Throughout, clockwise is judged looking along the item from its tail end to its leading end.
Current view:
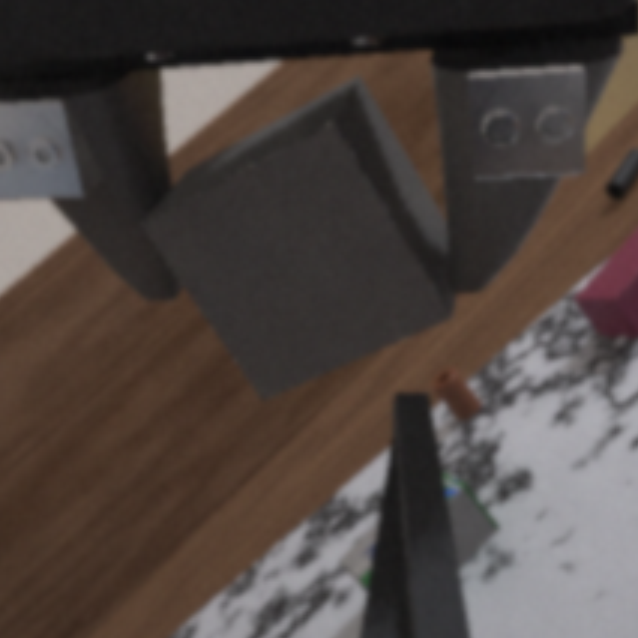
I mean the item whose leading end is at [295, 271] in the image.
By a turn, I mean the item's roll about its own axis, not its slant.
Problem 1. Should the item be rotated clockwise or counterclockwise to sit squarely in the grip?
Counterclockwise
